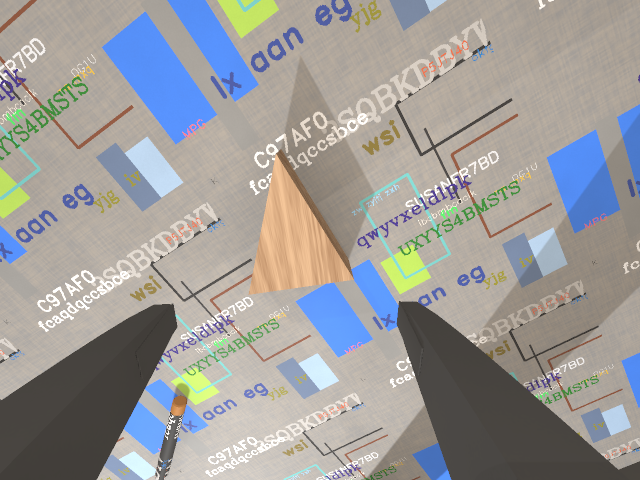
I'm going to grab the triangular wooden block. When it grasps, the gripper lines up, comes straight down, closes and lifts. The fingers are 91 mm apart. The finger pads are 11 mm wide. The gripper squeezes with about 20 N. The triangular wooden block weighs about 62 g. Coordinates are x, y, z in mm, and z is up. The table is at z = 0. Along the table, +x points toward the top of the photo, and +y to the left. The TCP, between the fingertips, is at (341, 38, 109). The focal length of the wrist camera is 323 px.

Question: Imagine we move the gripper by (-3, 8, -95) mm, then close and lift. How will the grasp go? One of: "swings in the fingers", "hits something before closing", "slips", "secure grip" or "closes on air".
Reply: secure grip
